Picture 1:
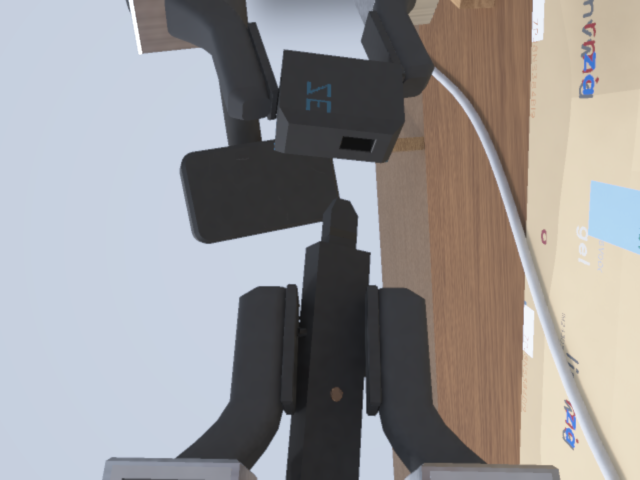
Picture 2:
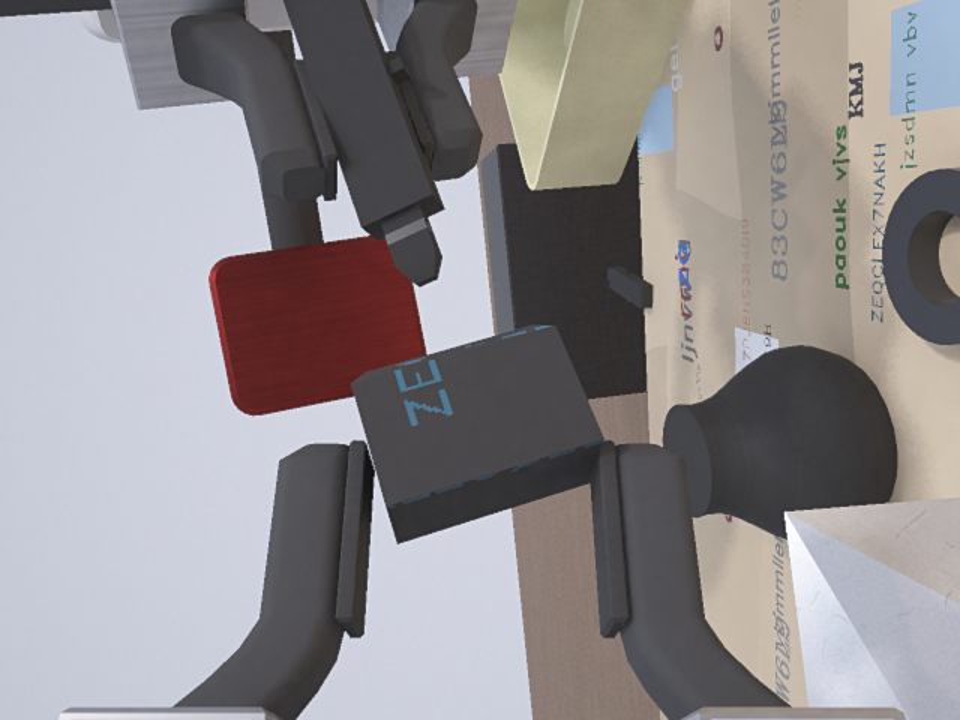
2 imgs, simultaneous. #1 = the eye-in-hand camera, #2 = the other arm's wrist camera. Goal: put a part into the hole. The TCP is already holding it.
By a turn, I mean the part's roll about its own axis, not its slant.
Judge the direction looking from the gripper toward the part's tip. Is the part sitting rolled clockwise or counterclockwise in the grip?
clockwise
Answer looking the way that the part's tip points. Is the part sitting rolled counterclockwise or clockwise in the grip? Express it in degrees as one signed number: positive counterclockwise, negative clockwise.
-29
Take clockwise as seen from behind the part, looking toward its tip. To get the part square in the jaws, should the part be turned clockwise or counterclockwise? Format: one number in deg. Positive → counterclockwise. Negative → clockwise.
29
